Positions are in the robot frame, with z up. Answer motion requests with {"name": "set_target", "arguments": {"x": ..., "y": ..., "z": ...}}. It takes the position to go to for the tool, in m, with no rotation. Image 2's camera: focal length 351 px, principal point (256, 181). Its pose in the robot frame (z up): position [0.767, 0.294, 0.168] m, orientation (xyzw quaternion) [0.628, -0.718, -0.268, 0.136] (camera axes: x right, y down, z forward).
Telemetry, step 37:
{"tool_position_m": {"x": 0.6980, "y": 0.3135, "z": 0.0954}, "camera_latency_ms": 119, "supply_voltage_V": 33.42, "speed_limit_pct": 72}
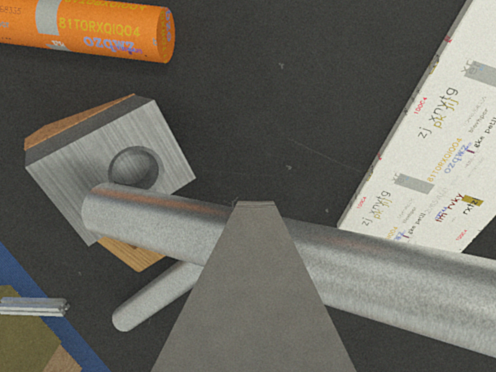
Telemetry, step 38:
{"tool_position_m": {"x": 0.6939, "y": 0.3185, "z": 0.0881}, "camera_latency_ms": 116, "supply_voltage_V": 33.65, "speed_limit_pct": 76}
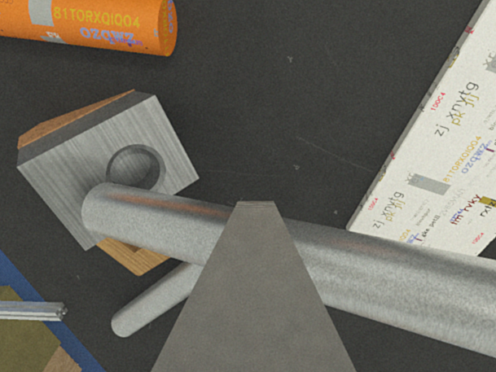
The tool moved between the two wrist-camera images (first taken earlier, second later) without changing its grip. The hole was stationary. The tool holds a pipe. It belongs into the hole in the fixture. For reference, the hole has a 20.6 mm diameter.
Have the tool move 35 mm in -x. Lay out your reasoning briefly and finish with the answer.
Now at {"x": 0.6939, "y": 0.3185, "z": 0.0881}
Move by {"x": -0.0350, "y": 0.0000, "z": 0.0000}
x: 0.6939 - 0.0350 = 0.6589
y: 0.3185 + 0.0000 = 0.3185
z: 0.0881 + 0.0000 = 0.0881
Answer: {"name": "set_target", "arguments": {"x": 0.6589, "y": 0.3185, "z": 0.0881}}

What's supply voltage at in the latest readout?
33.65 V

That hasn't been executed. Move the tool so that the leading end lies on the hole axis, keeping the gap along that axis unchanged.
{"name": "set_target", "arguments": {"x": 0.6995, "y": 0.3061, "z": 0.0760}}
